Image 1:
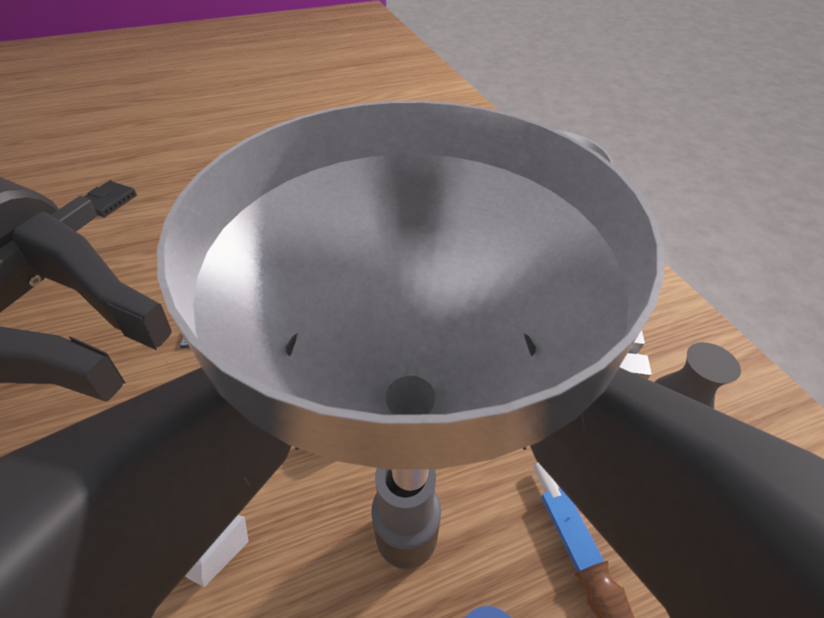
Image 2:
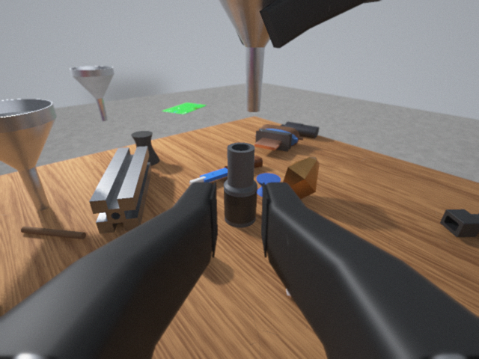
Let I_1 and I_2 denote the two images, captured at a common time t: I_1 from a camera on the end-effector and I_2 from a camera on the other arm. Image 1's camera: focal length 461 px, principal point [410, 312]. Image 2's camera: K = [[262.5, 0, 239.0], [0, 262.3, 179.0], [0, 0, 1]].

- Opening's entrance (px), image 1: [405, 476]
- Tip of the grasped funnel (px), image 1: [410, 472]
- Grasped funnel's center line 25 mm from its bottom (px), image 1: [410, 429]
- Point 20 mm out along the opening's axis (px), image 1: [405, 449]
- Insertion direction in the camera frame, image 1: [0.00, 0.66, 0.75]
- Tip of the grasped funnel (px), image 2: [252, 110]
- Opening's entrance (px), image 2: [241, 147]
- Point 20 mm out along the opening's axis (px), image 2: [241, 120]
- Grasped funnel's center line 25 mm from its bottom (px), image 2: [254, 72]
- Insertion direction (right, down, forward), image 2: [-0.01, 0.88, 0.48]
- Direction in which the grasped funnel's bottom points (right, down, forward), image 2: [-0.01, 0.88, 0.48]
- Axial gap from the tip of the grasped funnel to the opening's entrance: 25.8 mm
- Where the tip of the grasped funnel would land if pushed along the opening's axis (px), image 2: [251, 145]
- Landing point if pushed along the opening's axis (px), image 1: [410, 505]
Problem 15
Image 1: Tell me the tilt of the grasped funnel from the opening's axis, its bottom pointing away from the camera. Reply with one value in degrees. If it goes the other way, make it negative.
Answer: 0
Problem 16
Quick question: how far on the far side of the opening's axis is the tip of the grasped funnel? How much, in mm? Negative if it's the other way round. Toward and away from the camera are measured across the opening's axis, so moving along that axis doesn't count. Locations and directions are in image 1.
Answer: -9.3
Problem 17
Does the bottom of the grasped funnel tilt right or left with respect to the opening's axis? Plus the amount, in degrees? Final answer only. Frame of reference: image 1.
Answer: 0°
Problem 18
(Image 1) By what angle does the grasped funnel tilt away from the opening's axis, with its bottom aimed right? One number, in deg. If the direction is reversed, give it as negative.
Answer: 0
